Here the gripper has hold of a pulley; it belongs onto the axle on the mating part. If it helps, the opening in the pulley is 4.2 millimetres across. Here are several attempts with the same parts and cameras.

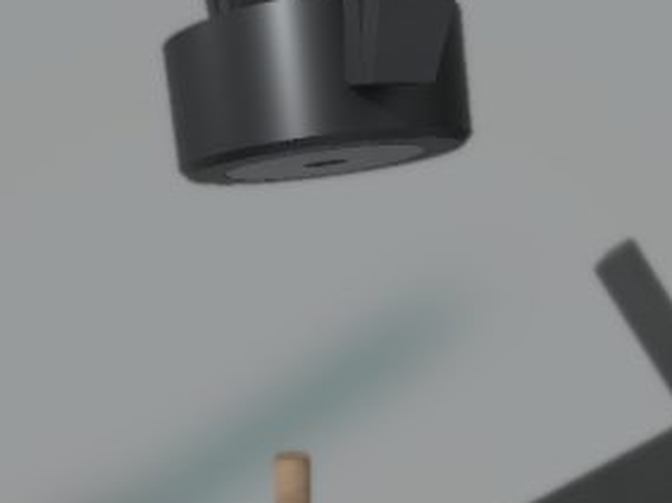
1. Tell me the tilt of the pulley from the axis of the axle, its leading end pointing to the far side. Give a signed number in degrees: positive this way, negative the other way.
-8
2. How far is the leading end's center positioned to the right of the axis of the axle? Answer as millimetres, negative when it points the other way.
3.7
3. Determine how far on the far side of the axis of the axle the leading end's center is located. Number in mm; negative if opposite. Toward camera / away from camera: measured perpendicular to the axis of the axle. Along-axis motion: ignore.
0.1

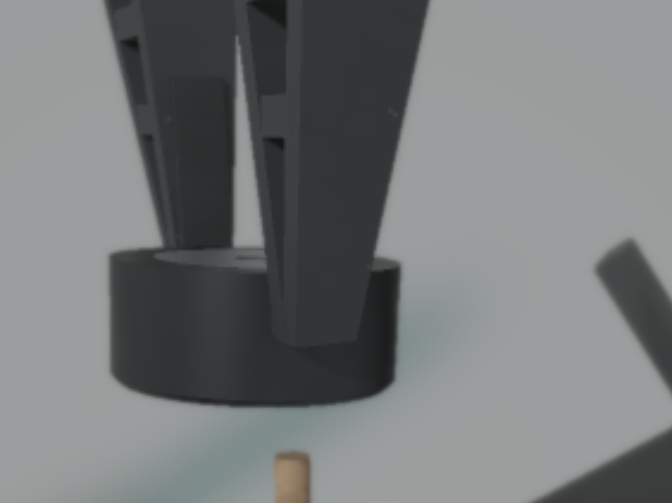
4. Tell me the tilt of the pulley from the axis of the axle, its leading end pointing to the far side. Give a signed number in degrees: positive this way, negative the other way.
-1
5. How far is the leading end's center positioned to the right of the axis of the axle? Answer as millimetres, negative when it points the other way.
-3.8
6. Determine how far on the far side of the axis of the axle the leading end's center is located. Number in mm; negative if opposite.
-2.0

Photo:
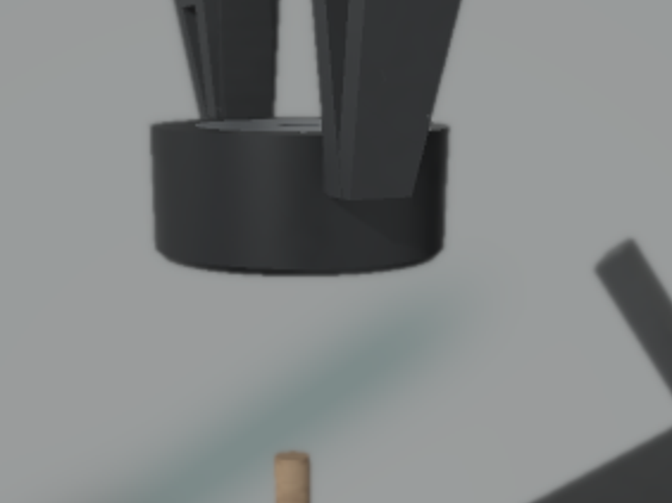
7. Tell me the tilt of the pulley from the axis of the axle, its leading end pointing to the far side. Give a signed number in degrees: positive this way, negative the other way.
3
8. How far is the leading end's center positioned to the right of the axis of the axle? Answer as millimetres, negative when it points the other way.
1.0
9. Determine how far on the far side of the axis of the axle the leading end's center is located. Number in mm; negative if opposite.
-0.1

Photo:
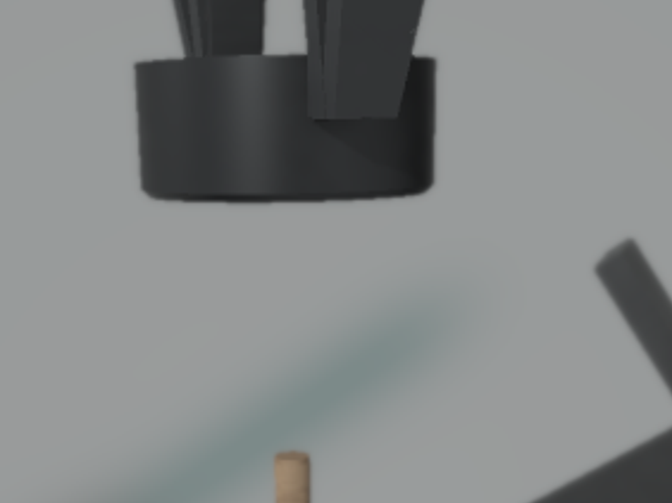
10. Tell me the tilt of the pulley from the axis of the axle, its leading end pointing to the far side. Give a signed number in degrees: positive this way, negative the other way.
0
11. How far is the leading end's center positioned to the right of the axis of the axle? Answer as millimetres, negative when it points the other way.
0.0
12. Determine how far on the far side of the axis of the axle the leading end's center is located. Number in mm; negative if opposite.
0.0

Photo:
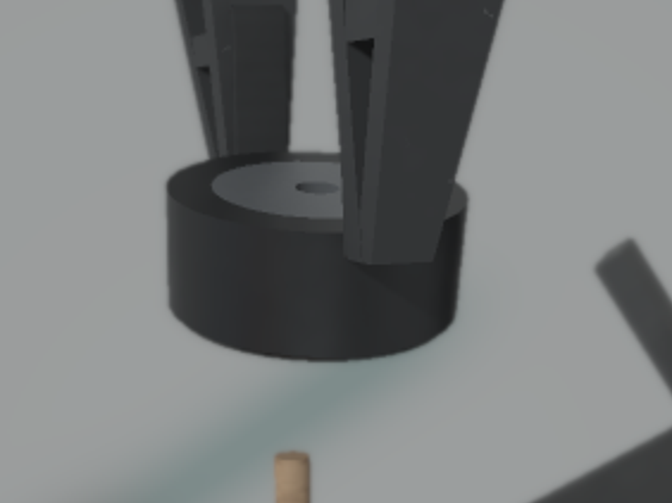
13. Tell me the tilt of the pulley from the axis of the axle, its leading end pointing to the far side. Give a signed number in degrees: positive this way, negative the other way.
12
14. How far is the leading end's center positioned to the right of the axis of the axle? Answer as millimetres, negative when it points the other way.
2.2
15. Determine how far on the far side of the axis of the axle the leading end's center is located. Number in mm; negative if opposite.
-1.5

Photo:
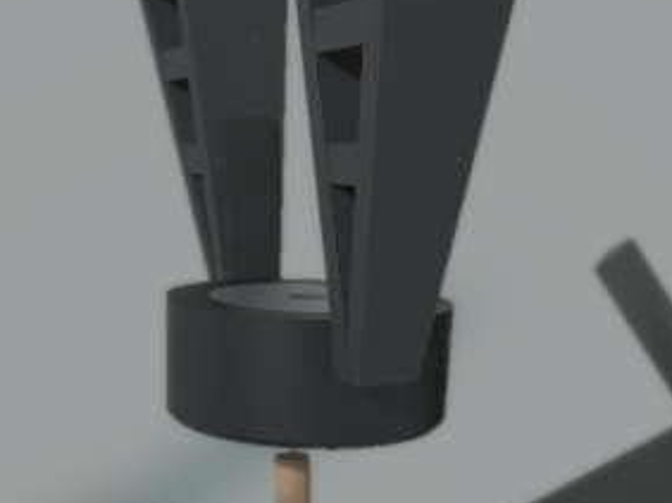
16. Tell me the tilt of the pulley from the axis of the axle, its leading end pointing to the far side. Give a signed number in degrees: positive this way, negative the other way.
0
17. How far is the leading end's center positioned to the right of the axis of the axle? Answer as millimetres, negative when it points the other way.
1.4
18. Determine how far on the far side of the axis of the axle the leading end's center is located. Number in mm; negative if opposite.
-1.3

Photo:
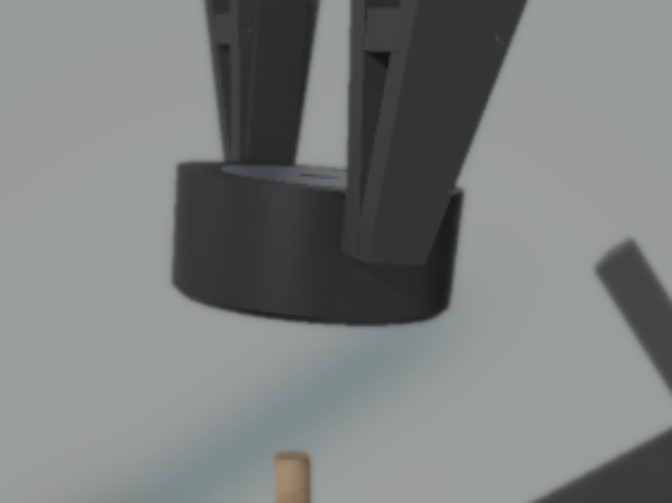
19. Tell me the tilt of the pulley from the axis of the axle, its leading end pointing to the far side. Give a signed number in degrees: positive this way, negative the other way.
2
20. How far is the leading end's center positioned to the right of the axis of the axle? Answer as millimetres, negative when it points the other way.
2.1
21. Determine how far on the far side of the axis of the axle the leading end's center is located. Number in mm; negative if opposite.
2.6

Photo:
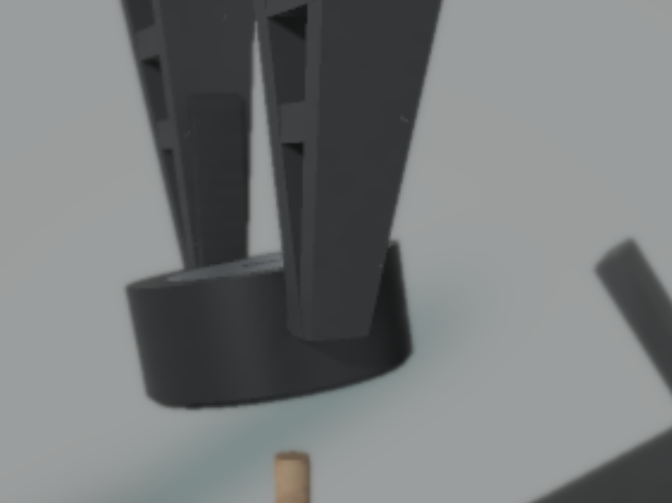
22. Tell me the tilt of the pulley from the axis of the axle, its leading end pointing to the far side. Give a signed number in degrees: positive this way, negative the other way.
-2
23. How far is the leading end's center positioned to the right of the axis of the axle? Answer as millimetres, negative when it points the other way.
-1.0
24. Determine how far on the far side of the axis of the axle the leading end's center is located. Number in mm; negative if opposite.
3.8
